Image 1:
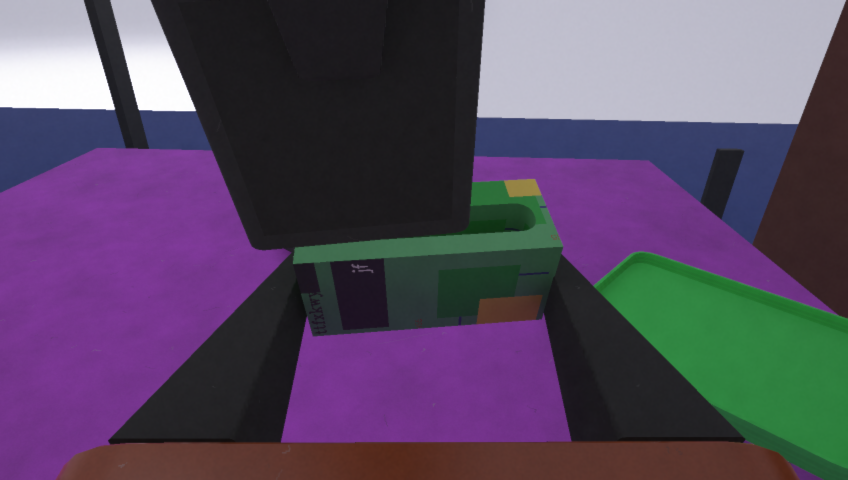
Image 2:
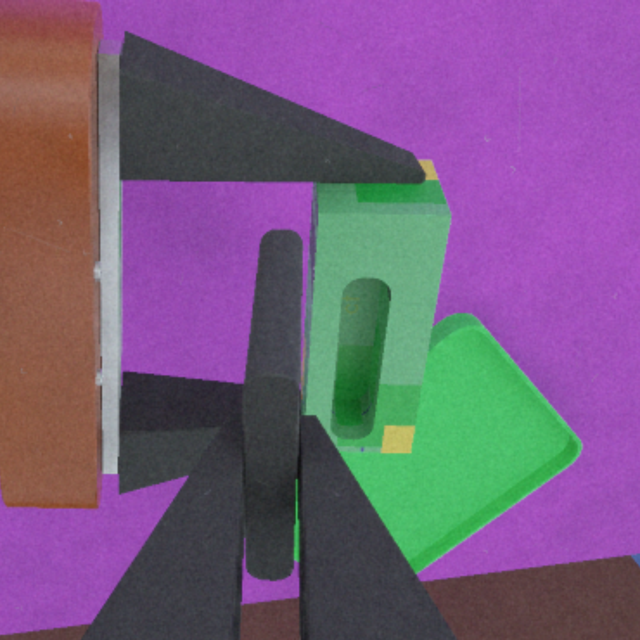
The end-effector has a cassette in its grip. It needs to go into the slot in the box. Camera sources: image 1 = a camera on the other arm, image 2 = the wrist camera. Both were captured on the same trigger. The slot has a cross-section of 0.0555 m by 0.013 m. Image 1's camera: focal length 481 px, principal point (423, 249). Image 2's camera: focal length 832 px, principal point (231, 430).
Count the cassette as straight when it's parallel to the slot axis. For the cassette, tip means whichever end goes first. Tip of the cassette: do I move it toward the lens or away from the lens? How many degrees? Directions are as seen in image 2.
Toward the lens, 1.7°
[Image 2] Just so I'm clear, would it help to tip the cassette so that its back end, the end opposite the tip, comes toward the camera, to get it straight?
No
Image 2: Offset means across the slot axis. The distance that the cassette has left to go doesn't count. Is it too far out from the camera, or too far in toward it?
Too far in toward the camera, 27.2 mm.
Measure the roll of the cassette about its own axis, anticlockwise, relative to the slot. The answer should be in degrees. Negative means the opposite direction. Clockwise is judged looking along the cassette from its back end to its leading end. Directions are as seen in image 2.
0.9
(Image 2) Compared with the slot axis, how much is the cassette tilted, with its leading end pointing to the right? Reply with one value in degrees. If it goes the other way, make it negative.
1.5
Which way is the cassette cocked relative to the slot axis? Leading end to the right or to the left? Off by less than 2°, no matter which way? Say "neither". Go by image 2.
neither
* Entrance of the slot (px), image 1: (446, 221)
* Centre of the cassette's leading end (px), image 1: (361, 227)
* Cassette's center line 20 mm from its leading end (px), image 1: (350, 160)
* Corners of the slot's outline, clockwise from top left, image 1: (356, 212), (529, 202), (539, 229), (356, 241)
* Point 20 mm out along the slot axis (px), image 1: (449, 167)
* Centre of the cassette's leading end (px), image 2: (279, 327)
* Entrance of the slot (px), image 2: (358, 364)
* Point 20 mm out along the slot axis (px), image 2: (364, 407)
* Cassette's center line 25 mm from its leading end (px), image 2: (276, 385)
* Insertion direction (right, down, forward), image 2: [0.05, -0.63, 0.77]
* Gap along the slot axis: 20.4 mm
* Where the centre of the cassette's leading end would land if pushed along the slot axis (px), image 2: (280, 286)
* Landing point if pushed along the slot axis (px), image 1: (367, 282)
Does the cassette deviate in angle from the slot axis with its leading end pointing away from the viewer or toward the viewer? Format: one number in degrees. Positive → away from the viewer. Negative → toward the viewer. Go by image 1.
1.8
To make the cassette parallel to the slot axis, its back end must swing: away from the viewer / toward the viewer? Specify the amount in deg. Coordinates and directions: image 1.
1.8° away
